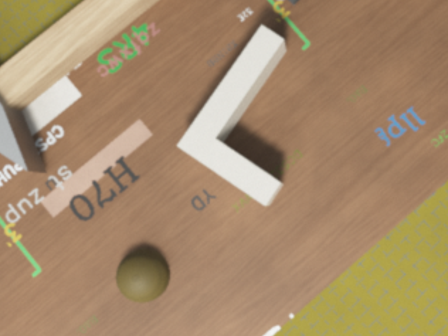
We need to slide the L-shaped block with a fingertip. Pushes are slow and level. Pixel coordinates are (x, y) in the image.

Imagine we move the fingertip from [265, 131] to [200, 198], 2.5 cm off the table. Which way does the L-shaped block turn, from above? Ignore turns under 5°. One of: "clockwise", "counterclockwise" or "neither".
clockwise
